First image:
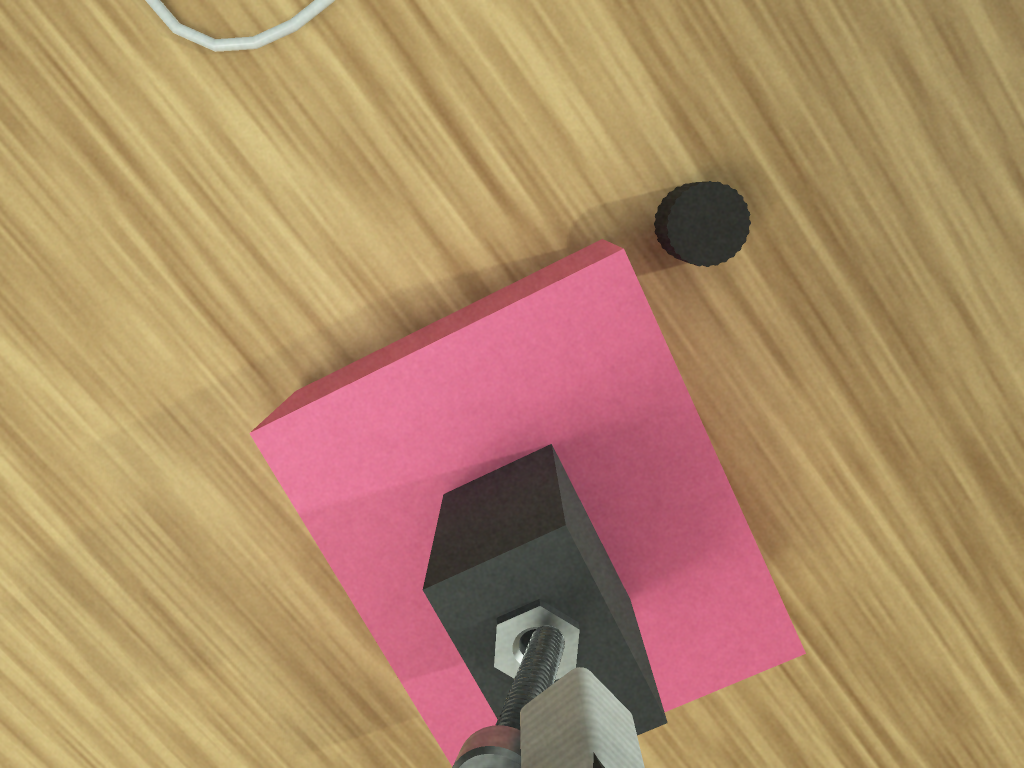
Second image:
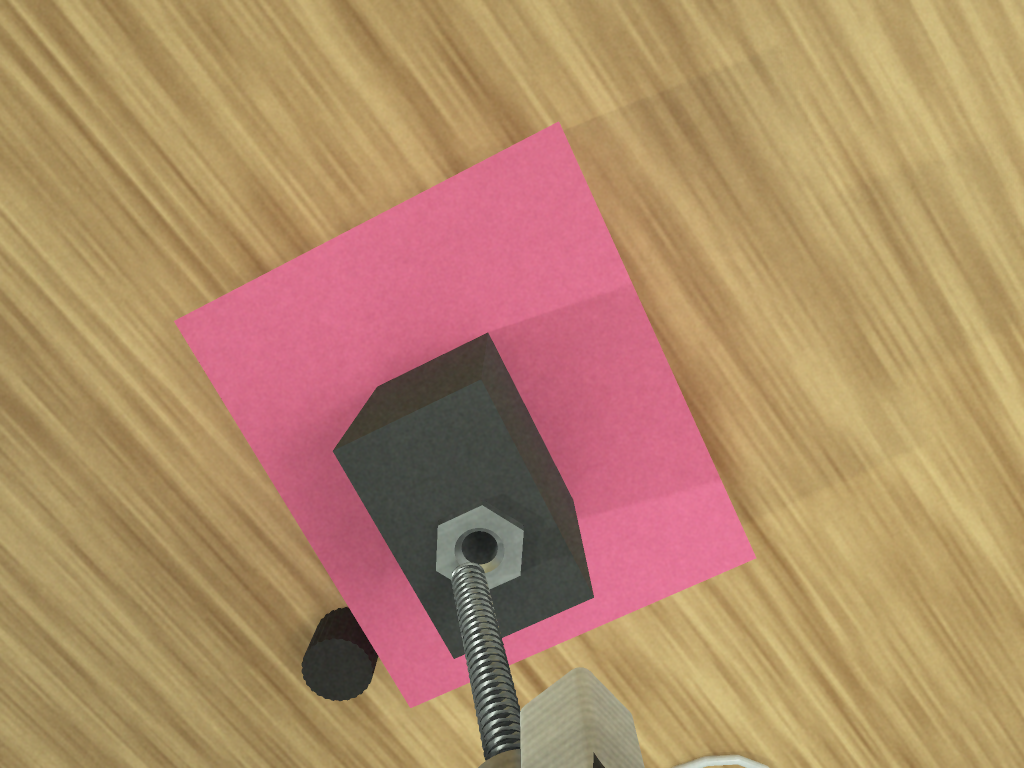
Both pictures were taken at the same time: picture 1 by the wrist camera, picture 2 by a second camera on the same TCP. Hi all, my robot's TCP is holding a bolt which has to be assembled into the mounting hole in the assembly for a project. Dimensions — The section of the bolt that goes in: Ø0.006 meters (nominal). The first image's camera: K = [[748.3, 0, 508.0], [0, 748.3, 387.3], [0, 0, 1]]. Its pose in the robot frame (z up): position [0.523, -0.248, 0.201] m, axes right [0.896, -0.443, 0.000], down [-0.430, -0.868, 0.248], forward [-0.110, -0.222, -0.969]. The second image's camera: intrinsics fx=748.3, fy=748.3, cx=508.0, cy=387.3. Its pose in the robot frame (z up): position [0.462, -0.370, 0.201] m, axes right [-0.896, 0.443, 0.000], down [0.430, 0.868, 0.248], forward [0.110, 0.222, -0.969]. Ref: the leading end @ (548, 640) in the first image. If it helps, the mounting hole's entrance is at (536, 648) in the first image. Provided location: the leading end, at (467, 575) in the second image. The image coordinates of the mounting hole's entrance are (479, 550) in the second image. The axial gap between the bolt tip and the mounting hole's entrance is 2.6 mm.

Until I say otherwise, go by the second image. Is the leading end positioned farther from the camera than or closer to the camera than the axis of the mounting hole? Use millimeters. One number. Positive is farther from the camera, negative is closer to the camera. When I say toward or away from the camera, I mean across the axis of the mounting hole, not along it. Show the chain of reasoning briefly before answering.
The second image: leading end at (467, 575), mounting hole at (479, 550)
The first image: leading end at (548, 640), mounting hole at (536, 648)
Let g be the gap along the axis, d the offset away from the second image's camera, and s the offset to the right in the second image
s ≈ -1.6 mm
In the second image it looks 4.2 mm out along the axis: 0.45 g + 0.89 d + 0.01 s = 4.2
In the first image it looks -1.1 mm out along the axis: 0.55 g - 0.82 d - 0.13 s = -1.1
Solving: g = 2.7 mm, d = 3.4 mm
=> 3.4
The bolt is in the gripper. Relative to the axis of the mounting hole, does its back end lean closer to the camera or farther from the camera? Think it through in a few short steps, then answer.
If it were straight, the bolt would be seen about 29° from end-on
It's seen about 39° from end-on
Its back end leans 39 - 29 = 10° farther from the camera, so its leading end points closer to the camera
=> farther
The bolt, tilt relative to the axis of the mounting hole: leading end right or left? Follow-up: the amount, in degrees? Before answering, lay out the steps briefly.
Leading end at (467, 575)
30 mm back along its center line: (499, 719)
If it were straight, that would be at (455, 689)
The difference has a component of 47.3 px right
At about 7.64 px/mm, that's 47.3 / 7.64 = 6.2 mm
Its back end leans asin(6.2 / 30) = 12° that way, so its leading end points left
=> left, 12°
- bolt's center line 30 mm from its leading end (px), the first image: (517, 730)
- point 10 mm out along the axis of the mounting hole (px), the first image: (538, 684)
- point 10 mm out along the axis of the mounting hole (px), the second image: (477, 580)
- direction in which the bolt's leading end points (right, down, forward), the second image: [-0.19, -0.41, 0.89]
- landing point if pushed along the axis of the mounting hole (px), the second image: (468, 568)
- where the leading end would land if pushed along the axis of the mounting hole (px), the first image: (547, 632)
